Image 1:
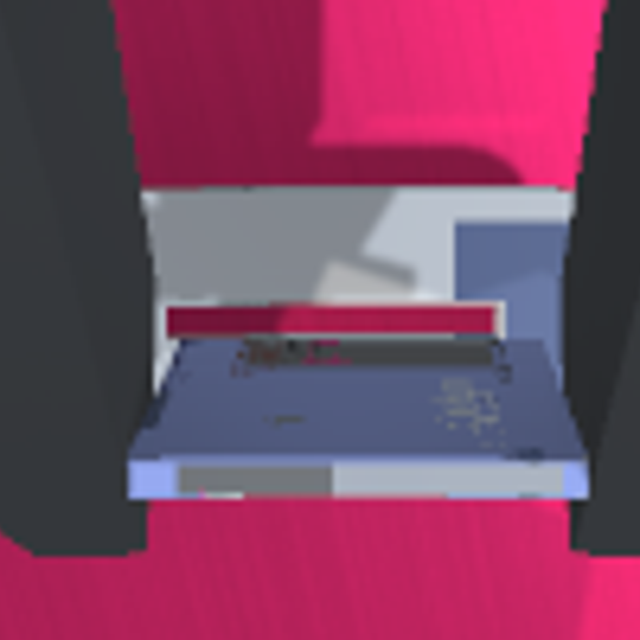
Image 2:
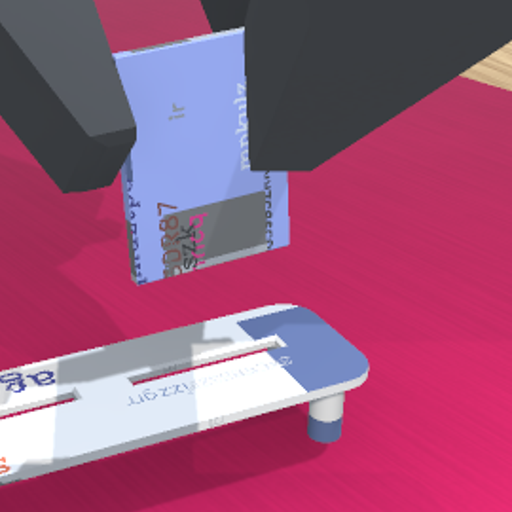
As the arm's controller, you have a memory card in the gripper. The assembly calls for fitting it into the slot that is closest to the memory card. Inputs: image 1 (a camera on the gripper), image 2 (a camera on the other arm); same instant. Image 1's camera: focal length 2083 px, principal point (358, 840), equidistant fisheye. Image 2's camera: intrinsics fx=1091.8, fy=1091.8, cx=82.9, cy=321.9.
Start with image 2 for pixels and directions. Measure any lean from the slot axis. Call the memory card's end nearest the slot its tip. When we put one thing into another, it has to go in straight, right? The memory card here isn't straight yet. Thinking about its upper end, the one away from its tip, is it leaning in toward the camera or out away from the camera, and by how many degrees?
Out away from the camera, 2.9 degrees.
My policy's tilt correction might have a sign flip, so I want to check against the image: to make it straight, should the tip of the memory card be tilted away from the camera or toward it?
The tip should be tilted away from the camera.
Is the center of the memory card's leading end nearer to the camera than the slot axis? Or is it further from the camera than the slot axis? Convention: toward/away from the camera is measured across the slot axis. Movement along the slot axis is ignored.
Further
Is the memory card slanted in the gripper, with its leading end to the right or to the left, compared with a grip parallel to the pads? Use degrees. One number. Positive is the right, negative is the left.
0.5
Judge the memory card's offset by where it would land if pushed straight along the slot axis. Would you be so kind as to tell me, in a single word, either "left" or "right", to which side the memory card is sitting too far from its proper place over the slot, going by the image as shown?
right
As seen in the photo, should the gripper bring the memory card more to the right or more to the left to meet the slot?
It should bring it more to the left.
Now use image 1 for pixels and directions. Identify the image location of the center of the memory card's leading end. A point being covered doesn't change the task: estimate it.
(361, 353)
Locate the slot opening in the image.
(332, 322)
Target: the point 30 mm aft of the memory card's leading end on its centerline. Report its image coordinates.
(357, 468)
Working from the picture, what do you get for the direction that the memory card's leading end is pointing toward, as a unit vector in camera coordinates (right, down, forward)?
[0.01, -0.43, 0.91]
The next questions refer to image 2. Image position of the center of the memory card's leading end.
(211, 263)
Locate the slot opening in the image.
(206, 359)
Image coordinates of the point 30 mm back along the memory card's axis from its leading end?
(198, 53)
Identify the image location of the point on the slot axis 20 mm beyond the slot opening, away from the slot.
(207, 237)
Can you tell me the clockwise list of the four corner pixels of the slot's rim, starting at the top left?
(126, 374), (274, 337), (283, 344), (133, 383)
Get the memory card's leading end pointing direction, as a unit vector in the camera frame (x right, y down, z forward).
[0.11, 0.88, 0.45]
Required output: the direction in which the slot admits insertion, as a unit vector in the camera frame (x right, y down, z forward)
[0.05, 0.86, 0.51]
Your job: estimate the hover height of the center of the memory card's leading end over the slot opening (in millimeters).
14.8 mm
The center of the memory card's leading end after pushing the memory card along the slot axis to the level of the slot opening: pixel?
(210, 350)
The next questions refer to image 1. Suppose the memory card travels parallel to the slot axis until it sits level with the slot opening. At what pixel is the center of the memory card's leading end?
(355, 297)
